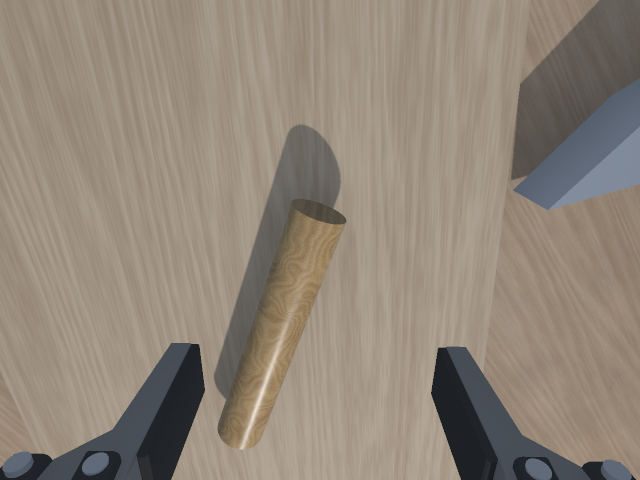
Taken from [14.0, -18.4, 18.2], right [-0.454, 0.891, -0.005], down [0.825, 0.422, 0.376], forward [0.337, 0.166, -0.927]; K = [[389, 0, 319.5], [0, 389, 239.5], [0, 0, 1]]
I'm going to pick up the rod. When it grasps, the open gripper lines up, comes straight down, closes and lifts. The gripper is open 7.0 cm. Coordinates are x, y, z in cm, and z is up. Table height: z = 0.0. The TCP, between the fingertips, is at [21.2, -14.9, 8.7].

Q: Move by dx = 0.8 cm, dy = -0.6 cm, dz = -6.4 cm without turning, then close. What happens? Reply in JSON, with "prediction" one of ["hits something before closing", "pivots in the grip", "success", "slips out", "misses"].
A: {"prediction": "slips out"}

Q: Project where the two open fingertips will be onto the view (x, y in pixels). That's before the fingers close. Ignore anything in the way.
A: [225, 279] and [377, 281]

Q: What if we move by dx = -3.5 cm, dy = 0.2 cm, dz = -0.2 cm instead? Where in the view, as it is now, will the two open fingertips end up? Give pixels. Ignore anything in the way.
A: [255, 274] and [506, 278]

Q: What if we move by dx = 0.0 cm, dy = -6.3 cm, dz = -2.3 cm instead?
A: [43, 250] and [255, 253]

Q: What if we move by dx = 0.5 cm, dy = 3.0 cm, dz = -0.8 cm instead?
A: [288, 392] and [494, 395]
